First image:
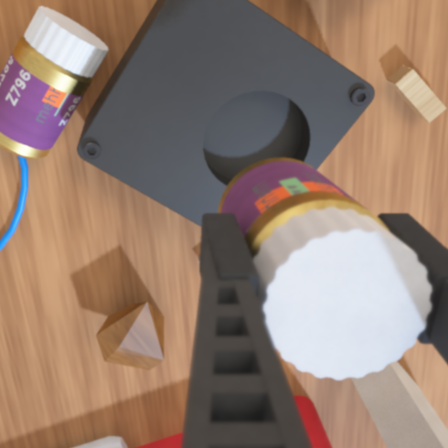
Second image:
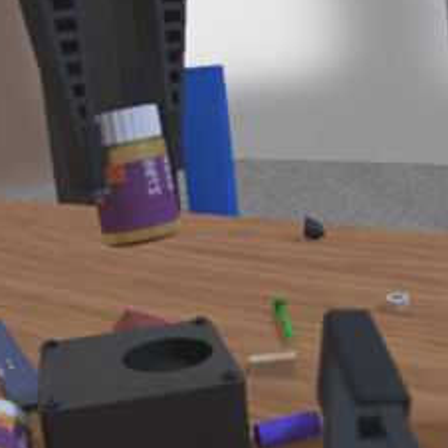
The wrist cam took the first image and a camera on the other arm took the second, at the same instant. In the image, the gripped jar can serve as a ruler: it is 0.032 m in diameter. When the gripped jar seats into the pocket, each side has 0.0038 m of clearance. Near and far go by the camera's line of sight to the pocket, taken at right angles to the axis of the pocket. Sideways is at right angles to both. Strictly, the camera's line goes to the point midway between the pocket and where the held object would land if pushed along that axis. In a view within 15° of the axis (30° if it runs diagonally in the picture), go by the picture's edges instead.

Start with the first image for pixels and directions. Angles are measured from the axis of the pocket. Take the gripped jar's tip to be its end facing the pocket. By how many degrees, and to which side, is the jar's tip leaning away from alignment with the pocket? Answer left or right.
4 degrees, left

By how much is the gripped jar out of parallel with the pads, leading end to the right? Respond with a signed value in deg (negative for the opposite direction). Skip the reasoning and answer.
0

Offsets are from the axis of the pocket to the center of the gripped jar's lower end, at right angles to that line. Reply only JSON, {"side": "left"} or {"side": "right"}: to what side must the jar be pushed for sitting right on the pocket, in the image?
{"side": "right"}

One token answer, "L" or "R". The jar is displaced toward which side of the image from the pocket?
L

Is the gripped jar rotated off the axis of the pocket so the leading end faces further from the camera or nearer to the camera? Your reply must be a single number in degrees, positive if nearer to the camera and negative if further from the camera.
-6
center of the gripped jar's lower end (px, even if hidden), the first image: [274, 211]
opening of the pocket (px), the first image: [256, 143]
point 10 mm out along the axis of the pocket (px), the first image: [262, 152]
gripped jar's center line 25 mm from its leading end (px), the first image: [301, 247]
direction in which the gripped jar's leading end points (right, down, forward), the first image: [0.00, -0.26, 0.97]
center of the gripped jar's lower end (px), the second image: [143, 239]
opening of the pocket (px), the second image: [167, 354]
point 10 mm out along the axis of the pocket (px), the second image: [164, 332]
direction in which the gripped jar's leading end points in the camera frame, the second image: [0.19, 0.97, 0.16]
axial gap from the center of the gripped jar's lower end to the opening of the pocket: 52.9 mm
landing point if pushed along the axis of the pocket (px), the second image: [159, 360]
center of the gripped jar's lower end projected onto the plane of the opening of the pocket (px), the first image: [239, 148]

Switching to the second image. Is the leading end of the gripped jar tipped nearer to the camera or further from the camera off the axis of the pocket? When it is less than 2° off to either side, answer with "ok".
nearer

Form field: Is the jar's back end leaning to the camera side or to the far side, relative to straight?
The back end leans 5° to the far side.
